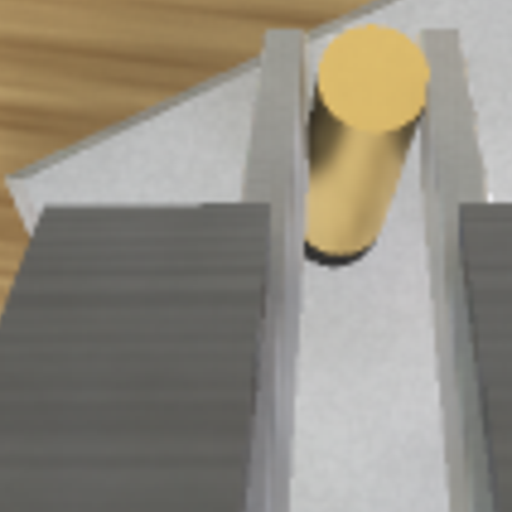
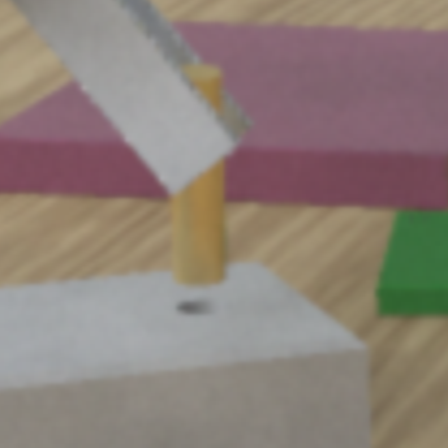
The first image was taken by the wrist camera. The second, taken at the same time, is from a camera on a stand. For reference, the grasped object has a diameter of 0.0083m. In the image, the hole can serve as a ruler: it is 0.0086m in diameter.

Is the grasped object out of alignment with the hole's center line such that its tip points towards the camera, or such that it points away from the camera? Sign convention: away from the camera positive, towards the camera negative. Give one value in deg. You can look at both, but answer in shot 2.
+5.4

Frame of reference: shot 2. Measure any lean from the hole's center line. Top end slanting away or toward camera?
toward

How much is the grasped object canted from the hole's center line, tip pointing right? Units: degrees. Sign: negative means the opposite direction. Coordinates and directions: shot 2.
-0.3

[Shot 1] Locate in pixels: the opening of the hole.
[333, 220]

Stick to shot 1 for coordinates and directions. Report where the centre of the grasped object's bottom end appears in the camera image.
[339, 208]

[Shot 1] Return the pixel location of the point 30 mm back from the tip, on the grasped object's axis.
[369, 93]

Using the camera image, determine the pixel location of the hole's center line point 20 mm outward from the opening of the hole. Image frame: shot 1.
[328, 156]

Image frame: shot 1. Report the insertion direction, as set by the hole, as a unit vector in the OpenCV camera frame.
[0.04, 0.44, 0.90]

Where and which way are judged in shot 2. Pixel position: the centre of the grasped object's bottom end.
[199, 277]

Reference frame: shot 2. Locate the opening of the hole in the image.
[203, 307]

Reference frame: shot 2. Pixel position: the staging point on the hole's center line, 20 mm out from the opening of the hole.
[199, 183]

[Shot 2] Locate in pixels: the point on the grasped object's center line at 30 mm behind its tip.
[195, 93]

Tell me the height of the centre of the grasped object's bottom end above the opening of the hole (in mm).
5.0 mm

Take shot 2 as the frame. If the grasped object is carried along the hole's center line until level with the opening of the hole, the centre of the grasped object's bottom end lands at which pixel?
[200, 308]

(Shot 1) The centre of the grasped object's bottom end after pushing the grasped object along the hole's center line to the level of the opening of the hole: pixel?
[340, 223]

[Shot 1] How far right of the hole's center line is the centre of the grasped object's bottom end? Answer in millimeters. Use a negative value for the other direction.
+0.6

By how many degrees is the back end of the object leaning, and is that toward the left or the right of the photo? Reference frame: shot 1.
5.3°, toward the right.

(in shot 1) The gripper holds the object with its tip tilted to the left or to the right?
The tip is tilted to the left.
